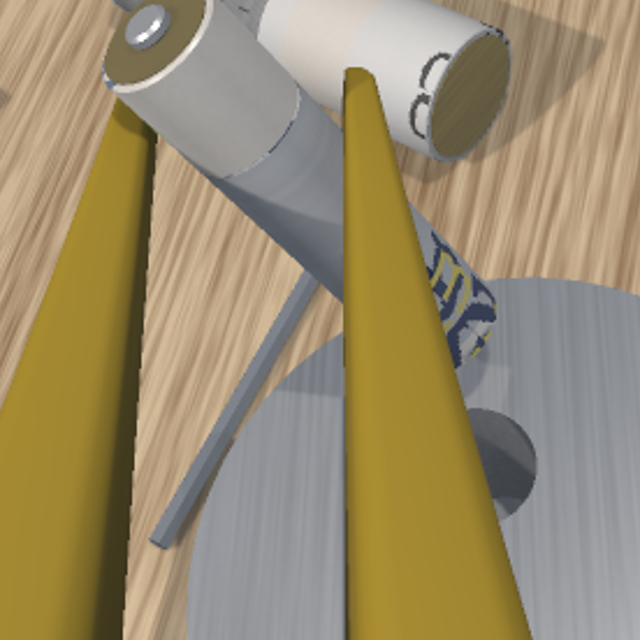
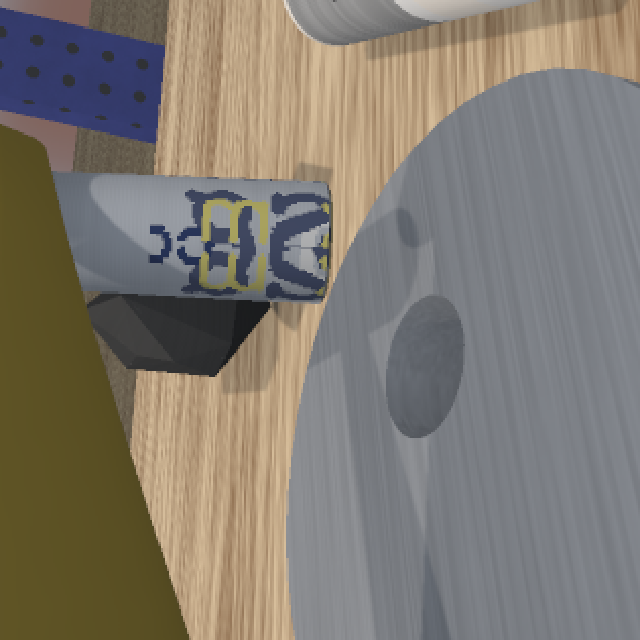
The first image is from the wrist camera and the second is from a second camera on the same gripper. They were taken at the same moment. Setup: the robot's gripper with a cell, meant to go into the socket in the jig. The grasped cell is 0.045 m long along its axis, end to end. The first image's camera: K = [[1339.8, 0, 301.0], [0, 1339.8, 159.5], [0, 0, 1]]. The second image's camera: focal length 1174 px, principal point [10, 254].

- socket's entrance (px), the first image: [472, 466]
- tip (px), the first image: [448, 325]
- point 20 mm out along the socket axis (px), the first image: [433, 362]
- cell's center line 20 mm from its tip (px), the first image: [331, 209]
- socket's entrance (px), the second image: [422, 365]
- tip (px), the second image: [326, 243]
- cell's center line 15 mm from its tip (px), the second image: [151, 235]
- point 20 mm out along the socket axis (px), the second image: [191, 321]
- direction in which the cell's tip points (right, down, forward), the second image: [0.99, 0.05, -0.15]
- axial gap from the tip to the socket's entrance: 0.0072 m
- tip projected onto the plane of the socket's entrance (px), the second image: [402, 258]
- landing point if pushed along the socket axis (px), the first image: [461, 362]
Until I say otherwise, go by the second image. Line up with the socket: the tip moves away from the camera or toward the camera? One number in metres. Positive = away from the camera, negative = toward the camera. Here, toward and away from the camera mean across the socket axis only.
-0.0070
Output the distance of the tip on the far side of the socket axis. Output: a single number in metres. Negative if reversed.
0.0070
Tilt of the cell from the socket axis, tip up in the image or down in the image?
up
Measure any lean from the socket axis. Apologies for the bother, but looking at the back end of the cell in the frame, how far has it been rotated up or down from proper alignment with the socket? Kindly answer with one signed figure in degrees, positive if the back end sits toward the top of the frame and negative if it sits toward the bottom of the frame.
-9°
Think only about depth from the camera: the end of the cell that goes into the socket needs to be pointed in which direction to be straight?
Away from the camera
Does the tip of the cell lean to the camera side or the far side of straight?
It leans to the camera side, by 18°.
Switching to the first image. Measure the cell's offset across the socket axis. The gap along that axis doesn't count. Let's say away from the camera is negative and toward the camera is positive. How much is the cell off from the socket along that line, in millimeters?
-10.7 mm
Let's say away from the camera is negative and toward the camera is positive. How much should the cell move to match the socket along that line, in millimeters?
+10.7 mm
